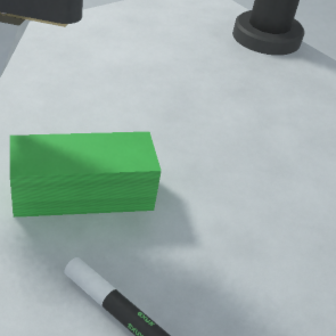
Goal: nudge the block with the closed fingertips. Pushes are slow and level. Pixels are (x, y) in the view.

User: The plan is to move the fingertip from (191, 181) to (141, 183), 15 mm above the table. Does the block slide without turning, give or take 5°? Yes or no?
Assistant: Yes
